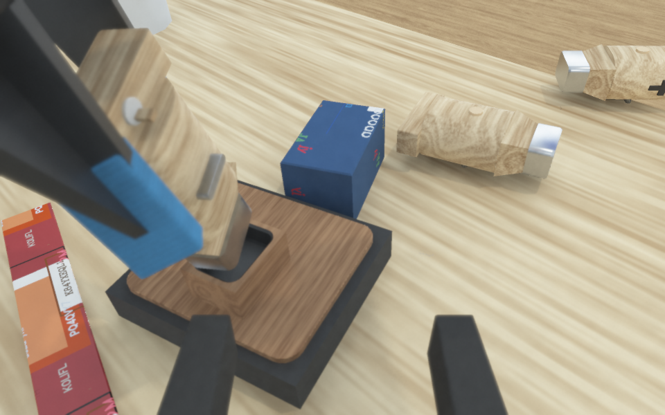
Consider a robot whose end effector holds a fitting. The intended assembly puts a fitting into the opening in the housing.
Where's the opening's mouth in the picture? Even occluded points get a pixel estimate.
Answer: (234, 249)

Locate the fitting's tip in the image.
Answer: (223, 237)

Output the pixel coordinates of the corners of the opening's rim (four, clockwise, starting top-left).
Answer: (235, 219), (274, 234), (233, 283), (192, 265)

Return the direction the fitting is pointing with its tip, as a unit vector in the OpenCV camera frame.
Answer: [0.22, 0.48, 0.85]

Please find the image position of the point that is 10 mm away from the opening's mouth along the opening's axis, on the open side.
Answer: (228, 227)

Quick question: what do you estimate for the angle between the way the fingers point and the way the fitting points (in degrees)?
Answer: 19.6°

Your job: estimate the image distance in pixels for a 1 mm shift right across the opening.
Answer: 3.2

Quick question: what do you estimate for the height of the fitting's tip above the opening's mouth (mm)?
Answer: 8.4 mm

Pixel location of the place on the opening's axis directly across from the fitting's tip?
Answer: (229, 231)

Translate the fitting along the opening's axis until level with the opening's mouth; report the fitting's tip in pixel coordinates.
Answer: (228, 255)

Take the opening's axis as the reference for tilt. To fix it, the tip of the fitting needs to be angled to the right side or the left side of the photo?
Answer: It needs to be angled to the left side.

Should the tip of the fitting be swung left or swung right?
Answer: It should be swung left.

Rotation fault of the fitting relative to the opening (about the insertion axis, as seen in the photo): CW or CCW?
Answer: CCW

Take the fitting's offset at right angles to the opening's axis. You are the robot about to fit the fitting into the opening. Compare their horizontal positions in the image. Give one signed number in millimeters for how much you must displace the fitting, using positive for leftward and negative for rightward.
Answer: -2.2 mm

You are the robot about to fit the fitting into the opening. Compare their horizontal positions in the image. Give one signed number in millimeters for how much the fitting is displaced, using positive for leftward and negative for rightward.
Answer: +2.2 mm

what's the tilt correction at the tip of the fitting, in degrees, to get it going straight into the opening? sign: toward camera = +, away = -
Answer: +13.3°

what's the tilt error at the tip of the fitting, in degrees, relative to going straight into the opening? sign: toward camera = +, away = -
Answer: -13.3°

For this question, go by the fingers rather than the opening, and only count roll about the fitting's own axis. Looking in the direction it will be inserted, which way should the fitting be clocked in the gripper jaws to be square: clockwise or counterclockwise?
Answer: Counterclockwise

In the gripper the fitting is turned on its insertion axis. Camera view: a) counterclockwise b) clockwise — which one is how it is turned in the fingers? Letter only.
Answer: b

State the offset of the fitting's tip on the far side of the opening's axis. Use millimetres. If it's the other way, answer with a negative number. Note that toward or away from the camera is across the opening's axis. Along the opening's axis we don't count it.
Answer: -2.0

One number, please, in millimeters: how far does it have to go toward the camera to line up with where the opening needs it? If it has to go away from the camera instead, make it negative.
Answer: -2.0 mm
